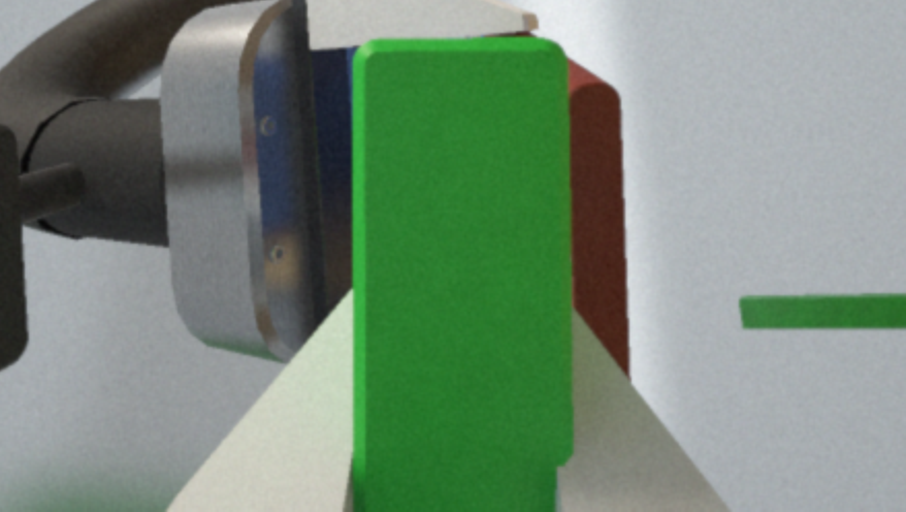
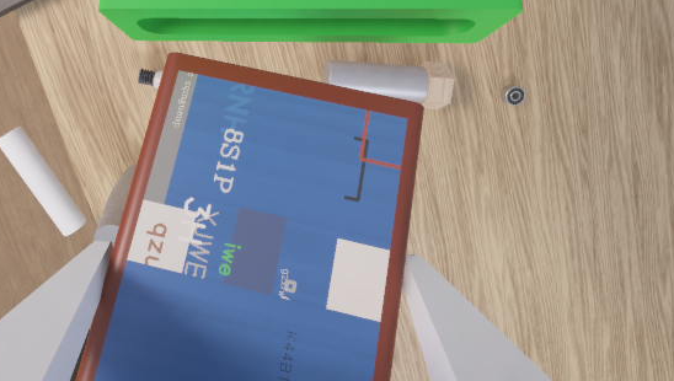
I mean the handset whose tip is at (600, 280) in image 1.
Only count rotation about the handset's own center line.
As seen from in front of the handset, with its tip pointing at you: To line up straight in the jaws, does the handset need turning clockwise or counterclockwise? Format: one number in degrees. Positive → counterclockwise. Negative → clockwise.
0
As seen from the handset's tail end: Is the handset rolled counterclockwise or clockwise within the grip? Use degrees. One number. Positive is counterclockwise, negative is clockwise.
0
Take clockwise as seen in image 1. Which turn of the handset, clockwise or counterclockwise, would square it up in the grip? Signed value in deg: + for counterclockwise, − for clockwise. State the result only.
0
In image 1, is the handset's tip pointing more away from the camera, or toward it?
toward
